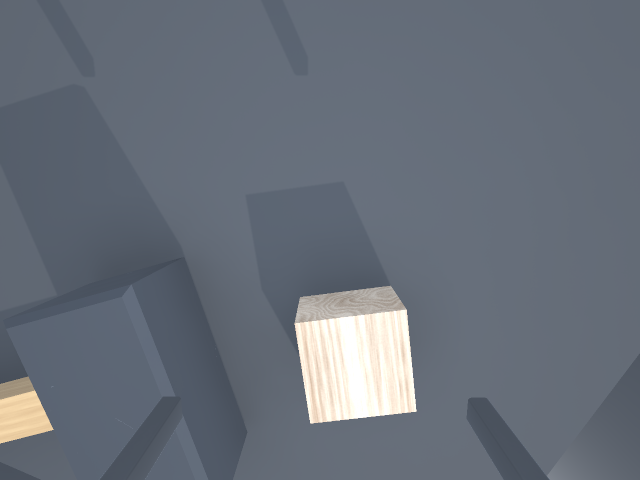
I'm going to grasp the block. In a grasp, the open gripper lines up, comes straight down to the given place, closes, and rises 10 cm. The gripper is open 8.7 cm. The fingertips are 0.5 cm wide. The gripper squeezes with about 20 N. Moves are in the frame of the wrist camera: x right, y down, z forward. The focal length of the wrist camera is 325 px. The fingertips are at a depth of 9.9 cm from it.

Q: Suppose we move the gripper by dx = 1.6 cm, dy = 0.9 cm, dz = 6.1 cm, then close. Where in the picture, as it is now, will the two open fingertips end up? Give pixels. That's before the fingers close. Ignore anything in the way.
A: [266, 362] and [443, 363]

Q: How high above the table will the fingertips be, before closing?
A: 1.3 cm

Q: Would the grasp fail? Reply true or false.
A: false

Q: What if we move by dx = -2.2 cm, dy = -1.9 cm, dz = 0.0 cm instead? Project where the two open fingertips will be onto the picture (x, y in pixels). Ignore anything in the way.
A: [112, 345] and [395, 345]

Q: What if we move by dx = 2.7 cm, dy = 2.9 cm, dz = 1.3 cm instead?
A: [276, 469] and [527, 471]
